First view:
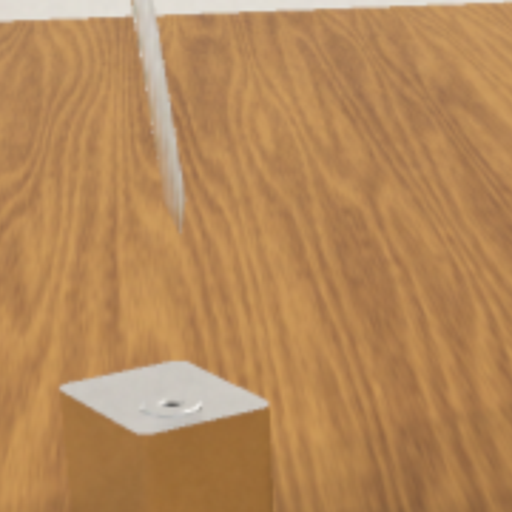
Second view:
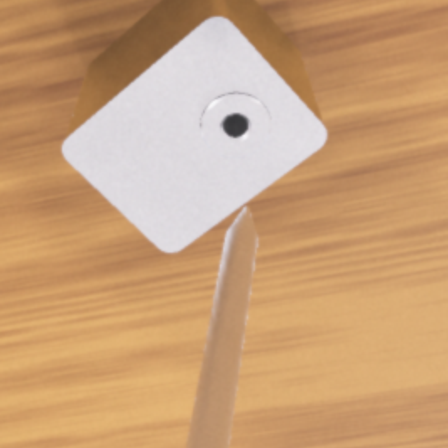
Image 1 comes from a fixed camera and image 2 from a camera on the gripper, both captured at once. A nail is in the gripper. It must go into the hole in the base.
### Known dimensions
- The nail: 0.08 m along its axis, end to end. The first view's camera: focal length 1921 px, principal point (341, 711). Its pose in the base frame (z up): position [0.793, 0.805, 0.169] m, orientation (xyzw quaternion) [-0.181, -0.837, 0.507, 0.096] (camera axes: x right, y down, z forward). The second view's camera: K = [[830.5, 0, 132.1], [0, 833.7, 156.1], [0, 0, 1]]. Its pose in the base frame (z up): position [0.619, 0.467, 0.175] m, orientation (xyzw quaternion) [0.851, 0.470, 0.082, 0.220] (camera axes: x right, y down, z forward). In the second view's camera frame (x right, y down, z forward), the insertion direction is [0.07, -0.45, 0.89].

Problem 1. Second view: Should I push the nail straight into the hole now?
No. Swing the nail's back end 10 degrees to the right and 7 degrees nearer to the camera, pivoting on its leading end. Shift the nail 4.1 mm further from the camera. Then slide it straight in.
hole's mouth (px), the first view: (171, 402)
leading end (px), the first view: (180, 233)
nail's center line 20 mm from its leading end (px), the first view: (163, 129)
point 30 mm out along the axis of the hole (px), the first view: (161, 258)
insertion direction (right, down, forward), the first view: [0.02, 0.88, 0.47]
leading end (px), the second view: (246, 207)
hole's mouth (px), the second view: (235, 127)
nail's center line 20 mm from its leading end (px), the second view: (229, 313)
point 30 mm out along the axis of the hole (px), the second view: (244, 215)
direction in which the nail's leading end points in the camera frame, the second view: [0.21, -0.57, 0.80]
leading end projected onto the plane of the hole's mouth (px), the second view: (235, 106)
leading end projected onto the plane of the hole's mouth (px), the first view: (191, 403)
